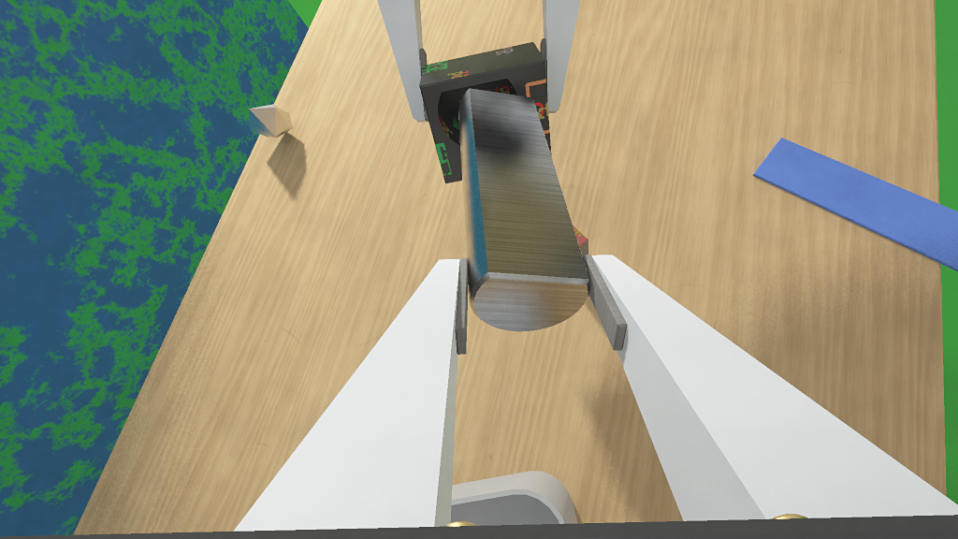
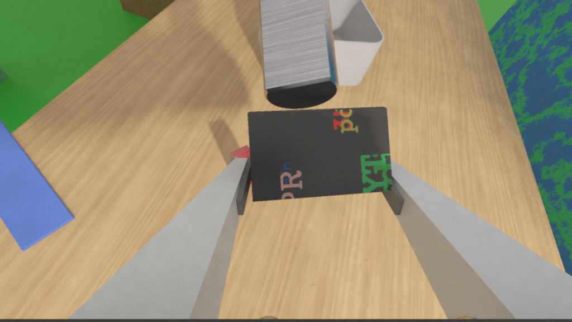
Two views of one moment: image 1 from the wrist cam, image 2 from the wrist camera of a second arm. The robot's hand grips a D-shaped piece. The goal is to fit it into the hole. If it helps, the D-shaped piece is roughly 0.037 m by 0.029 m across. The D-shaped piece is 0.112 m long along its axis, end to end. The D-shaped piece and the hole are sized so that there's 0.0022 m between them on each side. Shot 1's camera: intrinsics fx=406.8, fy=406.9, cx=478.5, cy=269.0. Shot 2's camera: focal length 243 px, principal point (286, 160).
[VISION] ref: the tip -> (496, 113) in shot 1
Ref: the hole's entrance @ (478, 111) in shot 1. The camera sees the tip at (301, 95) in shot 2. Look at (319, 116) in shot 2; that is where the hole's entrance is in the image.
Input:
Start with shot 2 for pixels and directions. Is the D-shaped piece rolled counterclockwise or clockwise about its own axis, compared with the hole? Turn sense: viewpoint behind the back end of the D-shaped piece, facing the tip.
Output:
Clockwise
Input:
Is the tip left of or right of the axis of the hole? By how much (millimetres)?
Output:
8.0 mm left
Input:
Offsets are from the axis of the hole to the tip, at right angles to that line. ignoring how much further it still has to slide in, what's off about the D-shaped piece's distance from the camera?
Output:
it's too close
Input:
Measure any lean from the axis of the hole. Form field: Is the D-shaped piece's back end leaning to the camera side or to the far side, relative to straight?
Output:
The back end leans 9° to the far side.
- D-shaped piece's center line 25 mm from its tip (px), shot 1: (501, 141)
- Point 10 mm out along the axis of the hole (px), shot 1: (479, 118)
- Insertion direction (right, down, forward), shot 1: [-0.04, -0.65, 0.76]
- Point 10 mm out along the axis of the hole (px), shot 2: (317, 97)
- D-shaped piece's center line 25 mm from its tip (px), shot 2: (297, 49)
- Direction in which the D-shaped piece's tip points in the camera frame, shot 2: [0.07, 0.98, -0.18]
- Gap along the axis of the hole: 10.9 mm
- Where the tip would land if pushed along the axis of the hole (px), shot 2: (303, 116)
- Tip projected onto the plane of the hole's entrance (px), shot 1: (494, 105)
